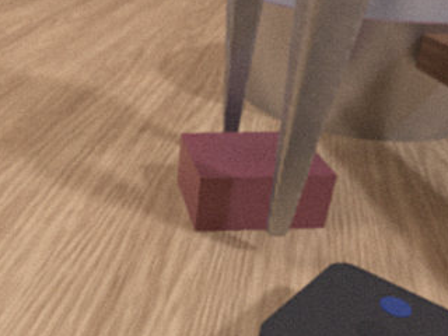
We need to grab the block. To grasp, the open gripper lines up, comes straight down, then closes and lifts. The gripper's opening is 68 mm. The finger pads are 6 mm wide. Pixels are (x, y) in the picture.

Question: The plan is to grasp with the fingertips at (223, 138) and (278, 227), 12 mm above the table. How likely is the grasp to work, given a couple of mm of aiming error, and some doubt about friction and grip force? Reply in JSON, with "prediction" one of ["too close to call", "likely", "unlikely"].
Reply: {"prediction": "likely"}
